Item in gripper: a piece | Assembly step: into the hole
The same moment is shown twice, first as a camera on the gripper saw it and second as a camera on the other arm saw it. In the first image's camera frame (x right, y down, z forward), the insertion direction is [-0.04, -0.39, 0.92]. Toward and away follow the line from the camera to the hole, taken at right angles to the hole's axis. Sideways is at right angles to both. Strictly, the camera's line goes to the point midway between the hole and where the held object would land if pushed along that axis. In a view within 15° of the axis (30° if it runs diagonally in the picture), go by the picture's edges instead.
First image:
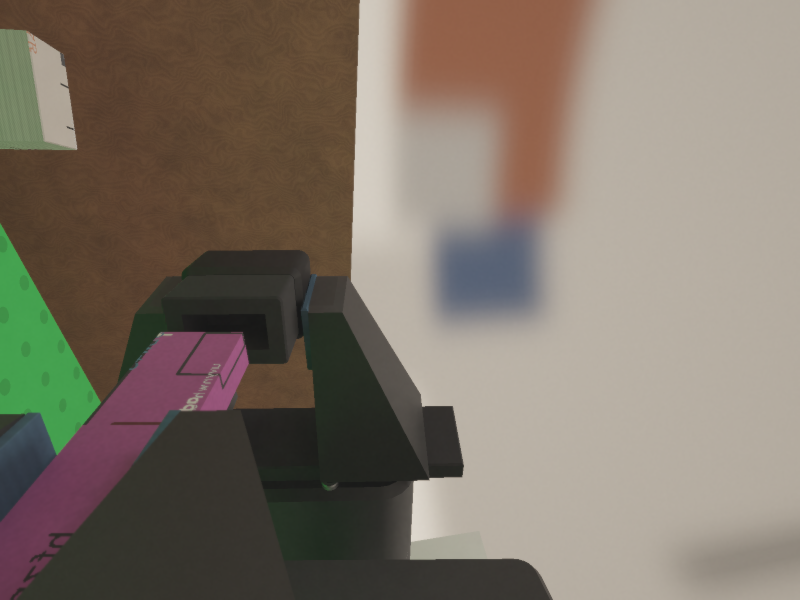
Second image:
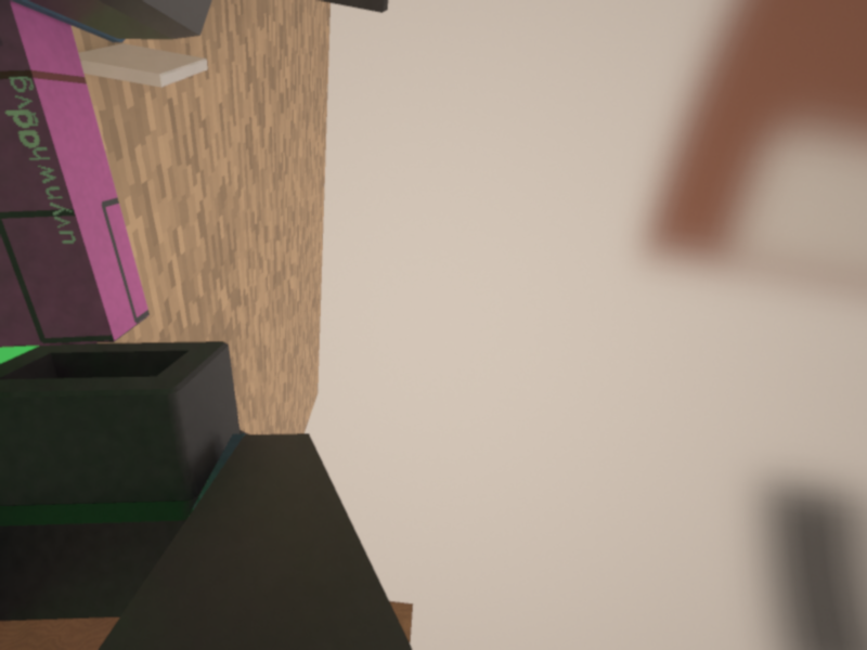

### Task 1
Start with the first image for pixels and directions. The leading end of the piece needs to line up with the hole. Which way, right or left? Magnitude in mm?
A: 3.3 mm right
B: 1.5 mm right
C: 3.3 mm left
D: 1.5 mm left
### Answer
B
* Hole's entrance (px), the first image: (226, 332)
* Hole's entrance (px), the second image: (100, 363)
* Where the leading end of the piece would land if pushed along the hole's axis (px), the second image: (69, 367)
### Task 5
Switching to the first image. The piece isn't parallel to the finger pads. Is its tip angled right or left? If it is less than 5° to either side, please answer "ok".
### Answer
ok
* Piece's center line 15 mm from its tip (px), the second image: (11, 191)
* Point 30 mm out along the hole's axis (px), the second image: (36, 72)
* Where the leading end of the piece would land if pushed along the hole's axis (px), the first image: (213, 337)
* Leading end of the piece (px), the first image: (206, 347)
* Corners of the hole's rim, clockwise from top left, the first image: (181, 314), (265, 313), (269, 349), (188, 350)
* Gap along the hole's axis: 4.1 mm
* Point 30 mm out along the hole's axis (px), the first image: (160, 428)
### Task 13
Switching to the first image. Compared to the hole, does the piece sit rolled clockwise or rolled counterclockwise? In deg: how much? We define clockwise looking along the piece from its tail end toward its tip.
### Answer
0°
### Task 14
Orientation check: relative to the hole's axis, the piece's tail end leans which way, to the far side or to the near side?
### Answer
Far side
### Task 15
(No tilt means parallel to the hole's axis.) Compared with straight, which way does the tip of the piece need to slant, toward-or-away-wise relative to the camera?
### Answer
Away from the camera
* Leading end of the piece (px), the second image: (60, 332)
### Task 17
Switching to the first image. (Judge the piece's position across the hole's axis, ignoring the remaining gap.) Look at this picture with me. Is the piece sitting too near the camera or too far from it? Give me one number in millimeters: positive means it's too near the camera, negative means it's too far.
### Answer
-2.5 mm
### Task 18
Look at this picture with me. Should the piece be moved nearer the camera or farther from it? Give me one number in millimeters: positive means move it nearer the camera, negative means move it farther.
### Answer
+2.5 mm
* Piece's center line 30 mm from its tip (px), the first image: (126, 470)
